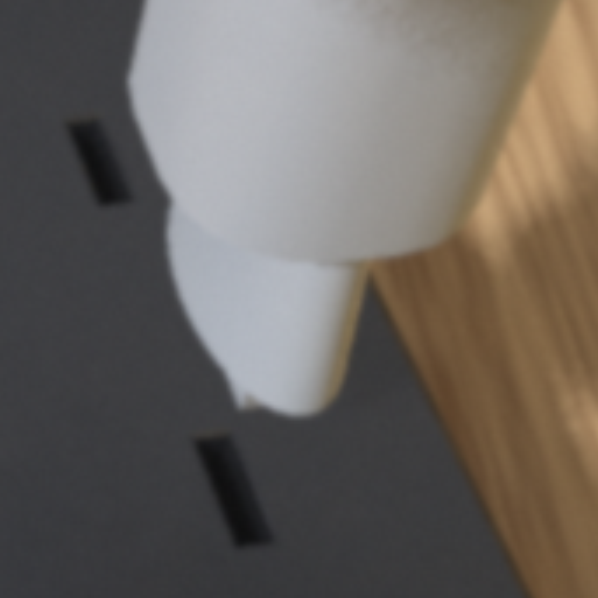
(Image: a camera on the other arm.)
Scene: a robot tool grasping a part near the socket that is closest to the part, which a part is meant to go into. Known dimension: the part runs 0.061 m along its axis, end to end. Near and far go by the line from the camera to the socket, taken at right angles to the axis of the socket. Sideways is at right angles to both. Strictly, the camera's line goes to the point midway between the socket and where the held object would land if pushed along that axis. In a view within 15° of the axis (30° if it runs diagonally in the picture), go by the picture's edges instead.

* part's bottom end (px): x=232, y=359
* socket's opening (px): x=234, y=486
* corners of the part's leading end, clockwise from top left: x=202, y=312, x=224, y=310, x=263, y=408, x=240, y=411
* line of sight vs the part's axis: 40°
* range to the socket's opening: 13.8 cm
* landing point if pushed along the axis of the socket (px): x=203, y=466

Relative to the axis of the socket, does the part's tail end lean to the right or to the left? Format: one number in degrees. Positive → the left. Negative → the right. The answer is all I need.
-1

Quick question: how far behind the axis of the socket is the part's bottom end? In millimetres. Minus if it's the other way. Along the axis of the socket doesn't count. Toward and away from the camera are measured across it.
0.8

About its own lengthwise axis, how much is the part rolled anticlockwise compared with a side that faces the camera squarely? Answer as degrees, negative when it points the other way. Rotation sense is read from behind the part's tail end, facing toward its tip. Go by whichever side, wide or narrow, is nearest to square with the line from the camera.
30

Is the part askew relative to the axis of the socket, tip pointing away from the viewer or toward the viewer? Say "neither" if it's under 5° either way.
neither

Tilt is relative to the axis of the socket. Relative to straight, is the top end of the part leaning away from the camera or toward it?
It leans 2 degrees toward the camera.
